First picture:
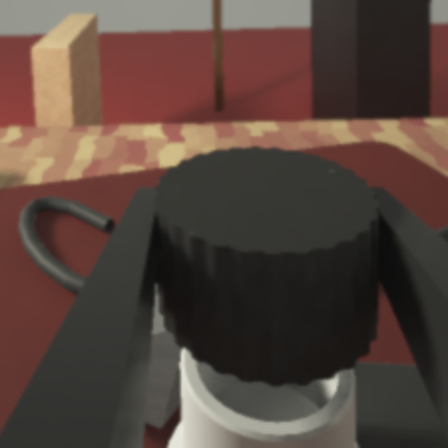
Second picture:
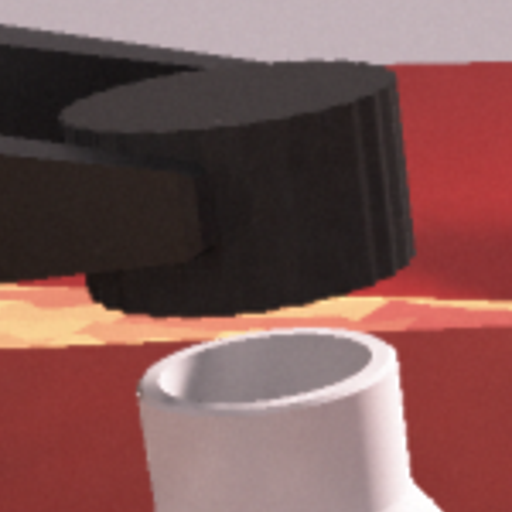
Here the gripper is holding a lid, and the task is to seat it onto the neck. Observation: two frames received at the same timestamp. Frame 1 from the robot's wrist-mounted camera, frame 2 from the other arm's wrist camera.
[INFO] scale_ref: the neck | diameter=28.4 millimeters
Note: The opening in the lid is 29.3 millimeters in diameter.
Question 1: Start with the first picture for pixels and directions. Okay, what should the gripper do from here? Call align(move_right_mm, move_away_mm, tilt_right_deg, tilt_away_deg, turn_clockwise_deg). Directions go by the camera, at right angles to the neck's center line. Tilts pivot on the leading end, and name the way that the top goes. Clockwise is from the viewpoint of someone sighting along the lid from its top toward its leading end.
align(0.0, 0.0, 0, 0, 0)
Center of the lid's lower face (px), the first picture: (264, 299)
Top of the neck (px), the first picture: (265, 360)
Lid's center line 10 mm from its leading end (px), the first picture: (263, 241)
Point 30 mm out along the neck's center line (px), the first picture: (262, 189)
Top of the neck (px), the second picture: (265, 366)
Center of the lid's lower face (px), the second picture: (252, 269)
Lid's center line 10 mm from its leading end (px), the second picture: (239, 177)
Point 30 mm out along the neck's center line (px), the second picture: (228, 92)
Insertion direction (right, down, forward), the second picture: [0.11, 0.93, 0.35]
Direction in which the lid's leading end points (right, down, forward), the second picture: [0.11, 0.93, 0.35]
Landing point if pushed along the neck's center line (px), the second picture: (265, 366)
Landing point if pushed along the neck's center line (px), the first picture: (265, 360)
